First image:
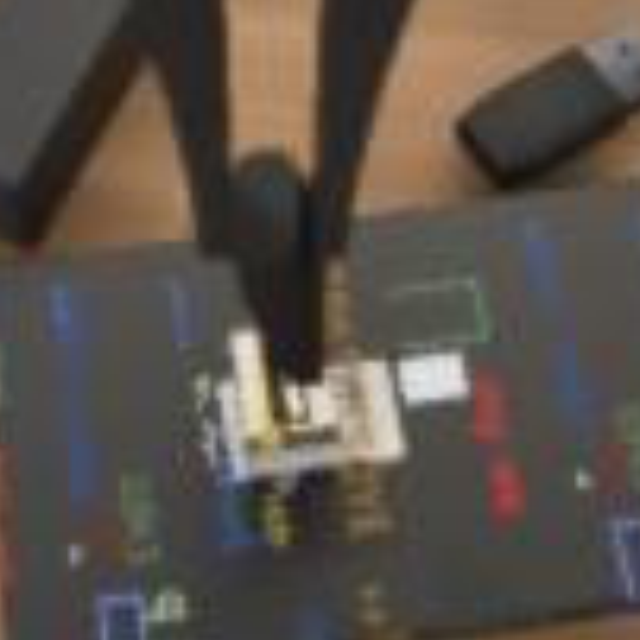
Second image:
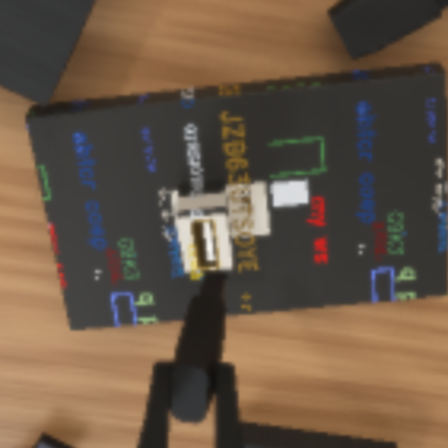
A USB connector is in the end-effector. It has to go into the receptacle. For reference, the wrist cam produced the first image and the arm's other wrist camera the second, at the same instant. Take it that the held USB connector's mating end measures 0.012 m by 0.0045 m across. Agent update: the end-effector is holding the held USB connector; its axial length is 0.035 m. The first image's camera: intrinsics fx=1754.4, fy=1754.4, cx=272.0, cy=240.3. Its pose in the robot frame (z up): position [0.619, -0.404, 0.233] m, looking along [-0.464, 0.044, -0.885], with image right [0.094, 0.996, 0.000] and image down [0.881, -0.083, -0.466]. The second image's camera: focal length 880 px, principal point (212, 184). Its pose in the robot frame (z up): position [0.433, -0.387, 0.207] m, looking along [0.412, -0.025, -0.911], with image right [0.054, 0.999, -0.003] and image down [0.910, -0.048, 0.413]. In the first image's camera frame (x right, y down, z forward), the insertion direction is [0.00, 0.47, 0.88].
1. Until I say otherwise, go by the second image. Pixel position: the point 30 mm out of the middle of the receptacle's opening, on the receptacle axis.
(203, 314)
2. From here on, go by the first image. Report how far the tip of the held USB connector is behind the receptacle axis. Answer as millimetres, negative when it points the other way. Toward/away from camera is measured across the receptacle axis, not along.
-2.3
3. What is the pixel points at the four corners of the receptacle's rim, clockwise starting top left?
(257, 339), (296, 333), (311, 423), (271, 428)
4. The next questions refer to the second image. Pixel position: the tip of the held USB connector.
(215, 293)
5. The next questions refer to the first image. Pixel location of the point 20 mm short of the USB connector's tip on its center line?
(283, 267)
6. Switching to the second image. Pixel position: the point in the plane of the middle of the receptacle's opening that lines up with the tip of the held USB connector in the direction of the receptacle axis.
(215, 253)
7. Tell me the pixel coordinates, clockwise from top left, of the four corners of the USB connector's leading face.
(206, 268), (226, 270), (224, 317), (204, 315)
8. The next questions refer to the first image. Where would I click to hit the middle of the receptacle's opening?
(284, 380)
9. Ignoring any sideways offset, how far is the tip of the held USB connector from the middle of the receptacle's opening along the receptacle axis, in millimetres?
17.8 mm
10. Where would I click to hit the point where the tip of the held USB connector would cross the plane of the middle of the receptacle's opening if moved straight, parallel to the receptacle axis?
(303, 397)
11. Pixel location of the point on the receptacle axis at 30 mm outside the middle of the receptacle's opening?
(285, 276)
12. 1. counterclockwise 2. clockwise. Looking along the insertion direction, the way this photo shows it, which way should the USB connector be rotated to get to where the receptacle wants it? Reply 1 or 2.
1
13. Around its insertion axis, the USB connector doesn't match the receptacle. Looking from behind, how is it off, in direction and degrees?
Clockwise by 9°
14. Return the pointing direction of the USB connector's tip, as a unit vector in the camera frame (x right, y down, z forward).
[0.14, 0.44, 0.89]
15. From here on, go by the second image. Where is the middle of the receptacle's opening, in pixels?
(205, 244)
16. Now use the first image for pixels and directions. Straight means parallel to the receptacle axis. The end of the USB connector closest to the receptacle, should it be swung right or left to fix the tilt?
It should be swung left.
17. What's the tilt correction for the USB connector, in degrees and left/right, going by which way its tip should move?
8° left
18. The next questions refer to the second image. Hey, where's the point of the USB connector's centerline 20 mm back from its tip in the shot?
(201, 347)
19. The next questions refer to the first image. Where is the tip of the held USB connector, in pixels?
(306, 339)
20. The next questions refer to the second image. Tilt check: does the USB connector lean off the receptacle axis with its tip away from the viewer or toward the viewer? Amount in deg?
1 degree toward
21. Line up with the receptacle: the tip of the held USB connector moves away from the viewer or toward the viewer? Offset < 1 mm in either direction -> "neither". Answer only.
Toward
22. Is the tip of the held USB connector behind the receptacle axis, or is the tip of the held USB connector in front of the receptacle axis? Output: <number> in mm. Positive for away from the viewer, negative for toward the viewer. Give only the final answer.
2.4
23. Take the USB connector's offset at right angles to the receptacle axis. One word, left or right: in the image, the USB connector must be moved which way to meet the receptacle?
left
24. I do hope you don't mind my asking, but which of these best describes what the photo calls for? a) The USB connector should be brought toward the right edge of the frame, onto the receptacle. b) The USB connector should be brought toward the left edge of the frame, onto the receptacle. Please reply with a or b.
b
